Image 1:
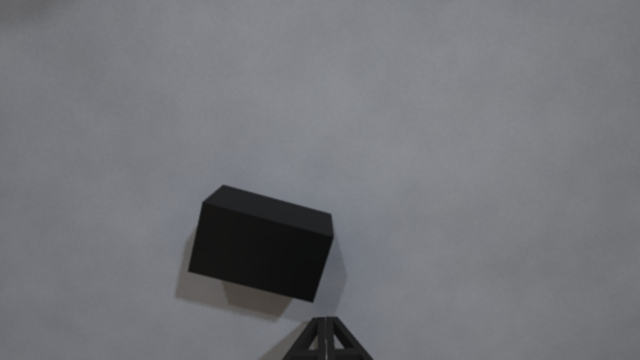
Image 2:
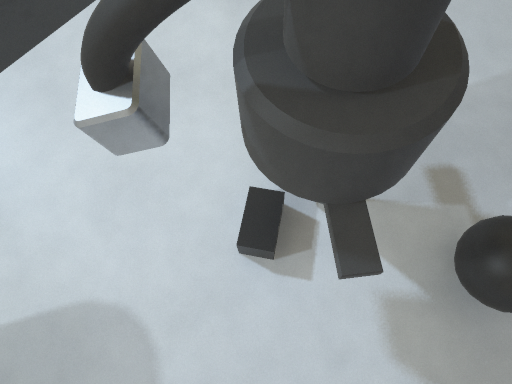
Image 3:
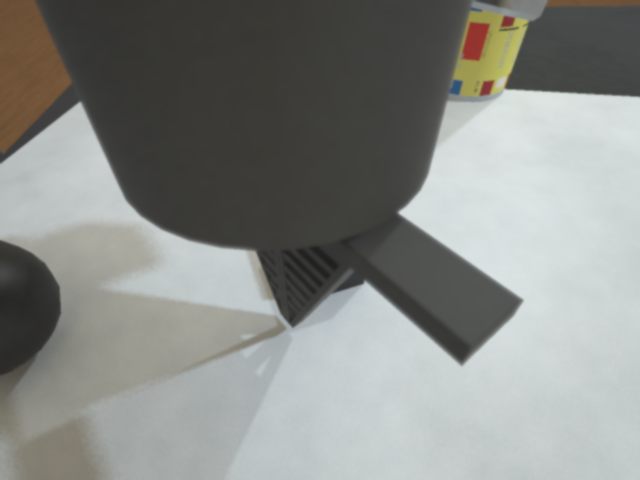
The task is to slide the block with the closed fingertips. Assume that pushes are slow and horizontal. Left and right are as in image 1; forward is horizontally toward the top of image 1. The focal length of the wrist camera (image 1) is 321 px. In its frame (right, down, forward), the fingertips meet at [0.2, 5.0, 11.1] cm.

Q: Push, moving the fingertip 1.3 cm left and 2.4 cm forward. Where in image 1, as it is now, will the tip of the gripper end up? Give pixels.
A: [284, 259]

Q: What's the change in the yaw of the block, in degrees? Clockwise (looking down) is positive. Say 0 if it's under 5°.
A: -17
